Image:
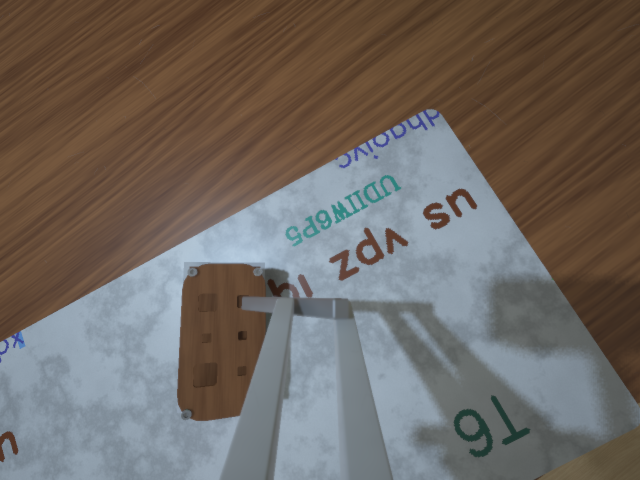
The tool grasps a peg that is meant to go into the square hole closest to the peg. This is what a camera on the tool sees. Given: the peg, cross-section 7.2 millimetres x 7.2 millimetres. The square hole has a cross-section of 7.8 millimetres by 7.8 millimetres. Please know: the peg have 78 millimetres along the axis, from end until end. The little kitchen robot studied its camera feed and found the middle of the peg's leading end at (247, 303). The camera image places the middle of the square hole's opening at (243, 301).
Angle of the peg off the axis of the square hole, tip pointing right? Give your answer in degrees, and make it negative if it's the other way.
-19
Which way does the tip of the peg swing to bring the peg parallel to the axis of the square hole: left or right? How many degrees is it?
19 deg right
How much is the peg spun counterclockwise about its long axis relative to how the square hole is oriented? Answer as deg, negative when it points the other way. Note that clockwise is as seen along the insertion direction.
-3
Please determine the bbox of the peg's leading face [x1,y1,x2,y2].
[242, 297, 253, 309]
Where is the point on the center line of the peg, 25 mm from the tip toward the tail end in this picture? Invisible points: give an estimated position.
(269, 304)
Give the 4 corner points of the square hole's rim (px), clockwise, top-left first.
(237, 295), (249, 294), (249, 307), (236, 307)
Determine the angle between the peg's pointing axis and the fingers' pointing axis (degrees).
51
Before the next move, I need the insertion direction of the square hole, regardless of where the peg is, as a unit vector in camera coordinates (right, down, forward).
[-0.31, 0.15, 0.94]
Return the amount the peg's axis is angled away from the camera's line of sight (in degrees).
24
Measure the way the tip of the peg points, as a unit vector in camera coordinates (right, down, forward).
[-0.61, 0.14, 0.78]
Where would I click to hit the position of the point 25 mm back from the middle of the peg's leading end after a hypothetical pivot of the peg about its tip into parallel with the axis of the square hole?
(251, 305)
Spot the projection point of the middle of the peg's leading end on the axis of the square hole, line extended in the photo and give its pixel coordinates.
(246, 303)
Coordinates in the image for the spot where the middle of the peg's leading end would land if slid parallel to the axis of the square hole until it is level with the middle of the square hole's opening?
(244, 301)
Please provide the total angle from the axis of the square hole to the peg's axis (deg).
20
